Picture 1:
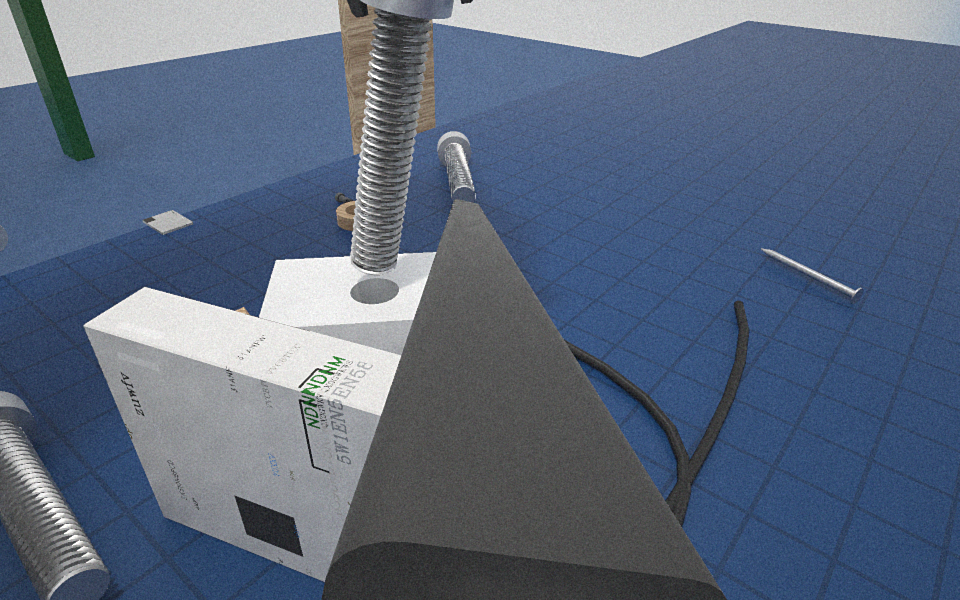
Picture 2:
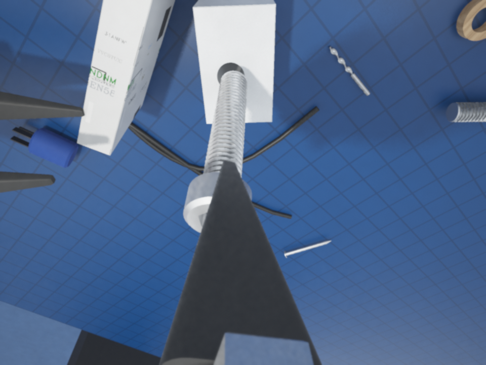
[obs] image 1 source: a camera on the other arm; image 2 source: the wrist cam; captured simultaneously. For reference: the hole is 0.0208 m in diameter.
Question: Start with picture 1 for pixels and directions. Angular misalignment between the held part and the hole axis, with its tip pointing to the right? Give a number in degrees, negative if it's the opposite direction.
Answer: -10.2

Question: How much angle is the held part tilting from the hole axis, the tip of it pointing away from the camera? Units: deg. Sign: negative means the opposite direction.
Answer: 3.8

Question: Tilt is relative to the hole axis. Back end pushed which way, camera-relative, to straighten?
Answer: Away from the camera.

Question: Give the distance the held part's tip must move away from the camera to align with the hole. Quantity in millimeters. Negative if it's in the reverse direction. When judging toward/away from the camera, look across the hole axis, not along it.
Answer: -2.5

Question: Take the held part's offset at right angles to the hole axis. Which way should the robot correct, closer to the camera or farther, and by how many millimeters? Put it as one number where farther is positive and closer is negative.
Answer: -2.5 mm

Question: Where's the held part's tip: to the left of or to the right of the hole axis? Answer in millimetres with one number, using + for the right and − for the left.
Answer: 0.5
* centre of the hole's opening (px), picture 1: (374, 290)
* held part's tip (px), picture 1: (373, 263)
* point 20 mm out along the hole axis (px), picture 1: (370, 249)
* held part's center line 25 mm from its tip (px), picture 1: (379, 210)
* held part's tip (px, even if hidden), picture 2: (233, 83)
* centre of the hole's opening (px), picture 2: (230, 76)
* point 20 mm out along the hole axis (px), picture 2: (230, 86)
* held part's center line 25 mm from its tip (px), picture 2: (231, 103)
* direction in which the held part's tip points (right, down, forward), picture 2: [0.05, -0.75, 0.66]
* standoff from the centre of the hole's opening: 12.2 mm
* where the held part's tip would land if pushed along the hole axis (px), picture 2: (234, 77)
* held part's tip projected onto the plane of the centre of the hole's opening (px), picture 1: (375, 287)
